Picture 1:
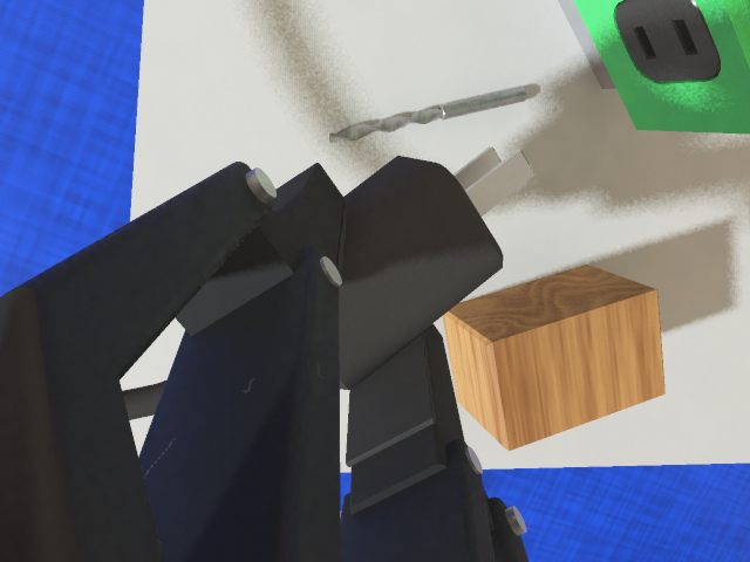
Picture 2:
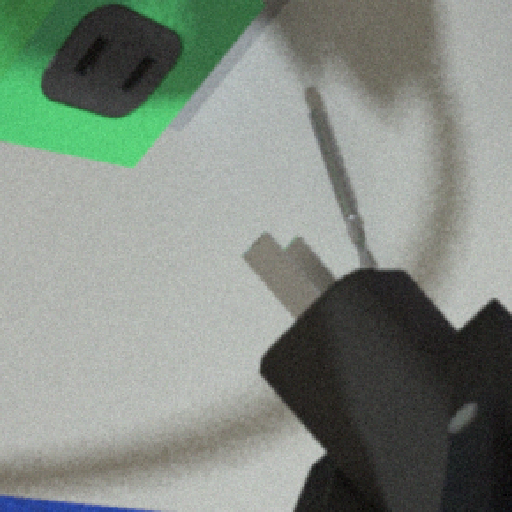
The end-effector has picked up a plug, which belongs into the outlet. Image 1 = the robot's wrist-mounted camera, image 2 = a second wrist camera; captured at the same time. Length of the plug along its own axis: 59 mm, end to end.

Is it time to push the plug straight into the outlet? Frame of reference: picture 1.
Yes. It's lined up and straight, so slide it straight in.
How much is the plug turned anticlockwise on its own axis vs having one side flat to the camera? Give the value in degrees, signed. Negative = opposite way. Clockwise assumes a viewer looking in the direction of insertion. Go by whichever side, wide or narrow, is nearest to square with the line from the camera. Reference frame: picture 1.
-20
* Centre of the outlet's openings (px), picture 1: (663, 40)
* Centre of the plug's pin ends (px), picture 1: (512, 159)
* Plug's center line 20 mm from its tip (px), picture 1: (440, 215)
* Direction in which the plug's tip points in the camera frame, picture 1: [0.78, -0.61, 0.09]
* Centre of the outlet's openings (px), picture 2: (116, 65)
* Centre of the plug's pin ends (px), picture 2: (271, 245)
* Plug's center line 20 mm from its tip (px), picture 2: (342, 327)
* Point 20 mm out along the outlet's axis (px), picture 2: (186, 147)
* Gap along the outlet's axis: 43.8 mm
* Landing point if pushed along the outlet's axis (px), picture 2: (117, 65)
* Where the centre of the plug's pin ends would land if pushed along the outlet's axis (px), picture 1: (663, 40)
